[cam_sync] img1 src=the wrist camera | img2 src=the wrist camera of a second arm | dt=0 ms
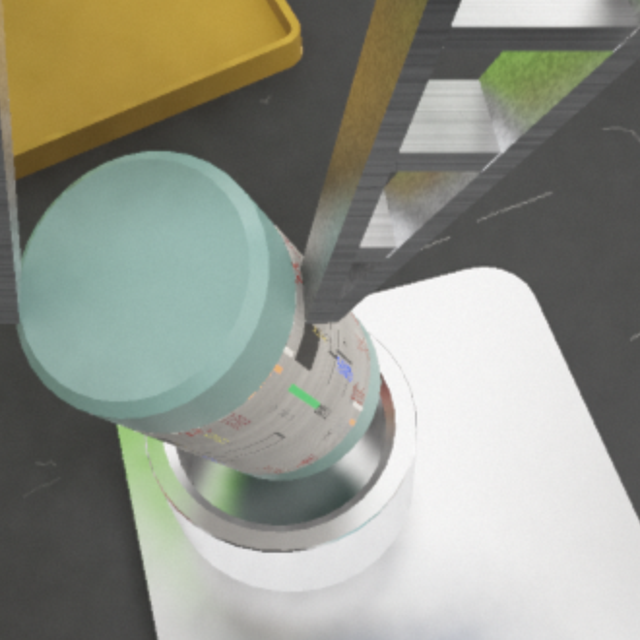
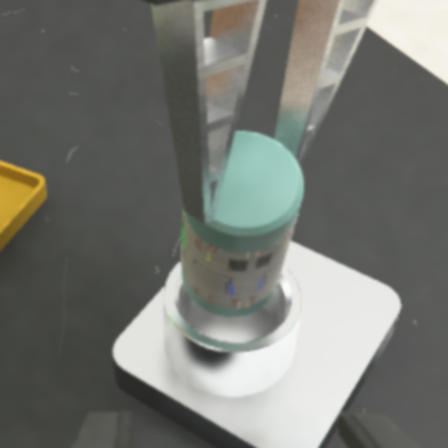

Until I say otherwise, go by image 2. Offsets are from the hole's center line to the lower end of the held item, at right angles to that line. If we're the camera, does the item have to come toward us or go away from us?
toward us

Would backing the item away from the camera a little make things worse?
Yes

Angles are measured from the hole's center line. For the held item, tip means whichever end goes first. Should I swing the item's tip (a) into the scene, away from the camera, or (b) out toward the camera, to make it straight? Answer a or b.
b

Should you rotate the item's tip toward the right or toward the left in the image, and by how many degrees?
Toward the right, 2°

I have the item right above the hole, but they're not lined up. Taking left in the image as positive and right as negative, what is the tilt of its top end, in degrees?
-2°

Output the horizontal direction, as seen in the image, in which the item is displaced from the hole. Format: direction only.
left

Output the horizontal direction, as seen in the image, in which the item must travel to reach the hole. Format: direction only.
right

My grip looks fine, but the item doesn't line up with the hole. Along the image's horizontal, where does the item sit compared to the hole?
To the left of it.
